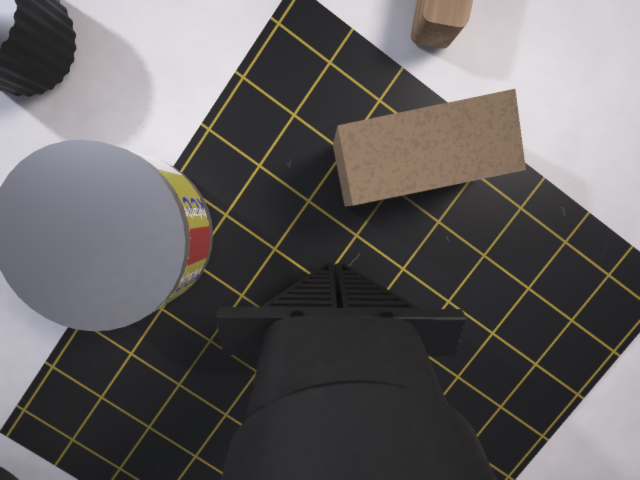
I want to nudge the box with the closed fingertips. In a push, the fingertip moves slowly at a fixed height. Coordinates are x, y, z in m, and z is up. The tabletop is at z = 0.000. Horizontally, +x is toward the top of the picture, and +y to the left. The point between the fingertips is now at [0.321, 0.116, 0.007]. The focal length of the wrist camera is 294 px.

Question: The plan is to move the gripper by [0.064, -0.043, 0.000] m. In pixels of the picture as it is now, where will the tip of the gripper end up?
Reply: [416, 150]

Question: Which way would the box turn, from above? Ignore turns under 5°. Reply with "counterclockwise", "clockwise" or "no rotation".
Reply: clockwise
